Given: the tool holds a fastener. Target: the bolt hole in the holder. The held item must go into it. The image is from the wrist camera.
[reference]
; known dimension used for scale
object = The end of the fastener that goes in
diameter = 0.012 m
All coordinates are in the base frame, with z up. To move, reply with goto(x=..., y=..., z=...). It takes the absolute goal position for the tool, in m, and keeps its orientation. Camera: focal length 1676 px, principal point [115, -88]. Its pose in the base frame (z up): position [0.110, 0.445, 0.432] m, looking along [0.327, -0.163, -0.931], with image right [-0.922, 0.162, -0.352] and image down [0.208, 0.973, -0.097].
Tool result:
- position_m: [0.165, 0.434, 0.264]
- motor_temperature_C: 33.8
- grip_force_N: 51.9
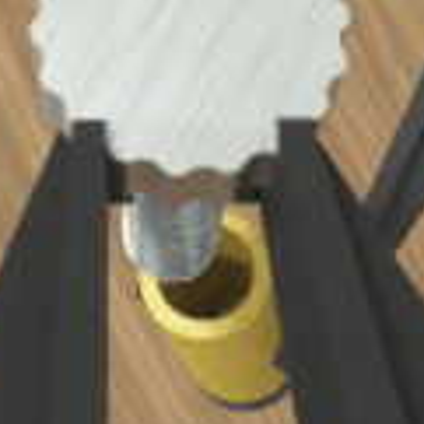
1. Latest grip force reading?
51.9 N
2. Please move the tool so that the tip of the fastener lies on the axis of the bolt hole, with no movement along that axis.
goto(x=0.163, y=0.434, z=0.263)
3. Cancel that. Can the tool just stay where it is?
goto(x=0.165, y=0.434, z=0.264)
